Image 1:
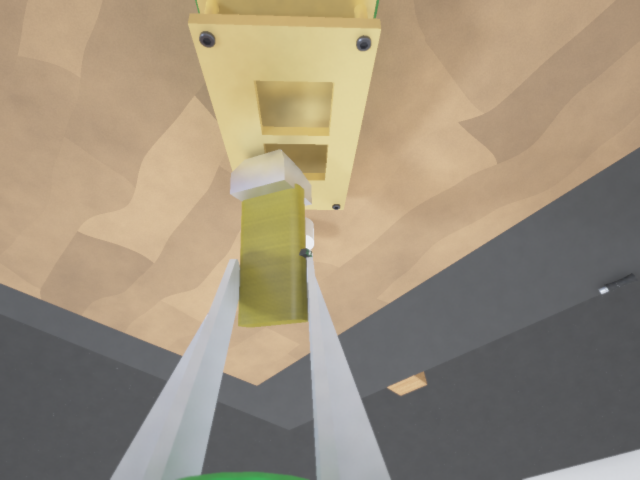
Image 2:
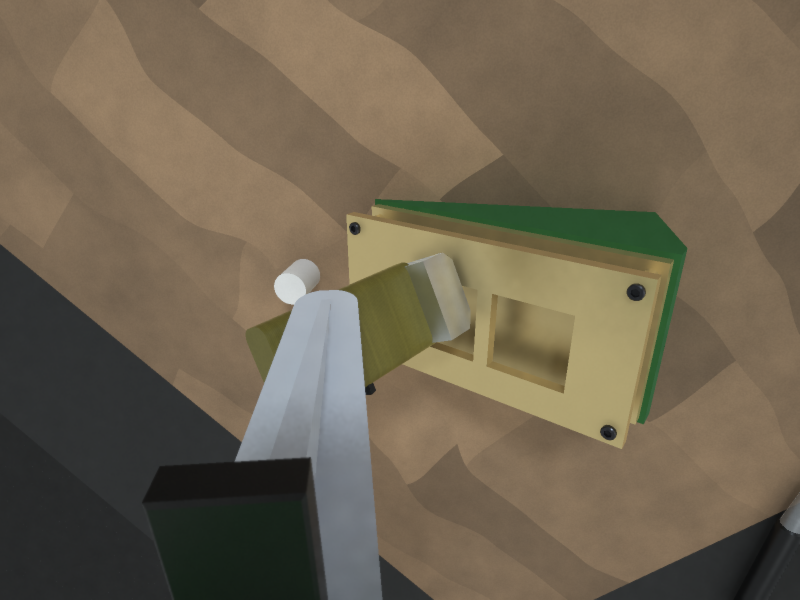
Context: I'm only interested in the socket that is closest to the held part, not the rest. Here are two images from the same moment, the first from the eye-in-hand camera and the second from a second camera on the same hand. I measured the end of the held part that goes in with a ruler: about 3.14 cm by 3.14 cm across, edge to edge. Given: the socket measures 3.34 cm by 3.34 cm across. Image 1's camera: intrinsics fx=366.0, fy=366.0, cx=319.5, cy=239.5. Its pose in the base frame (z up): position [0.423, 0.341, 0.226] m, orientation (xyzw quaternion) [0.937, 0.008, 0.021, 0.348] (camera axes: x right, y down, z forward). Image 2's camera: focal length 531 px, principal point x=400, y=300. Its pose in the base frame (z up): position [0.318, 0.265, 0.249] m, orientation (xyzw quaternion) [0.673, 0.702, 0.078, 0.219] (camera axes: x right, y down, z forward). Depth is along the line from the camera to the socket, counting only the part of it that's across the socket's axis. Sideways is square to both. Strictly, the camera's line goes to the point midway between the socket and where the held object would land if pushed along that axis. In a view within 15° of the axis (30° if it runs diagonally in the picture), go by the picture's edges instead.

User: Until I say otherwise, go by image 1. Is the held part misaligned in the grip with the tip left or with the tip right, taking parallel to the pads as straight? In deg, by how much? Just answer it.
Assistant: 0 degrees

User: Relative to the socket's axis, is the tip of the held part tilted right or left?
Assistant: Left

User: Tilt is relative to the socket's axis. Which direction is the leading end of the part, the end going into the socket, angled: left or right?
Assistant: left

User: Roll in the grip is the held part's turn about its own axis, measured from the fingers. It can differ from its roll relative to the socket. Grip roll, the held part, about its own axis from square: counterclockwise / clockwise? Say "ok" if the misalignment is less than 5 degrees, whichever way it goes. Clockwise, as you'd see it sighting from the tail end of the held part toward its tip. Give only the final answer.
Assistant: Counterclockwise

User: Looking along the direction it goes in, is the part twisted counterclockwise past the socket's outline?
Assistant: Yes.

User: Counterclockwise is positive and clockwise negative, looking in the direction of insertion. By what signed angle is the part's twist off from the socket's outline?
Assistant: +26°

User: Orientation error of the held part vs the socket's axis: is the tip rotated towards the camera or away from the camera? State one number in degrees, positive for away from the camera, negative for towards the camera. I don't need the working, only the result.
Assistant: -5
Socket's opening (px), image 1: x=296, y=163
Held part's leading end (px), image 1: x=272, y=164
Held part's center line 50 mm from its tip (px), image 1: x=272, y=251
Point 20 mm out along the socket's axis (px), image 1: x=296, y=194
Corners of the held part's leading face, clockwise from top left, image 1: x=244, y=159, x=280, y=149, x=299, y=168, x=266, y=177
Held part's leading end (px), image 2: x=441, y=289
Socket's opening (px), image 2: x=441, y=316
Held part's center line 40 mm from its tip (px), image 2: x=375, y=324
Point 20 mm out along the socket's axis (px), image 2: x=414, y=334
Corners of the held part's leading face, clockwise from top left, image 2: x=414, y=270, x=452, y=259, x=470, y=310, x=432, y=317
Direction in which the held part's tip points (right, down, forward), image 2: [0.66, -0.34, 0.67]
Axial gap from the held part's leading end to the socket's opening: 1.2 mm
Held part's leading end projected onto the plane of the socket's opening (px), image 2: x=443, y=288
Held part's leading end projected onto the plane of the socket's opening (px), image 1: x=272, y=162

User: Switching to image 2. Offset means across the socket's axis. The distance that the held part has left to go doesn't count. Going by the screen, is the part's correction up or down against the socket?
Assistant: The correction is down on the screen.

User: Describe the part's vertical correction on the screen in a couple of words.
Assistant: Move it down
